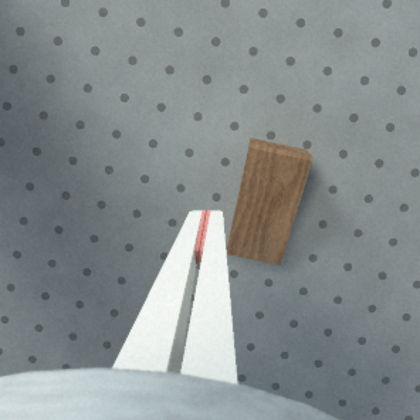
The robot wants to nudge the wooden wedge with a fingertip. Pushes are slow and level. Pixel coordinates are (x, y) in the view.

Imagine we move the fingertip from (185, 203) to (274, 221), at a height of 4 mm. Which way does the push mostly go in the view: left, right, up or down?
right

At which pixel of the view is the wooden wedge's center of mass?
(269, 190)

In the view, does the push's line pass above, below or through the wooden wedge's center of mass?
Below it

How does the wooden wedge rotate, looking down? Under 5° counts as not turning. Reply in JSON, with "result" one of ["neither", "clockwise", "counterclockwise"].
{"result": "counterclockwise"}
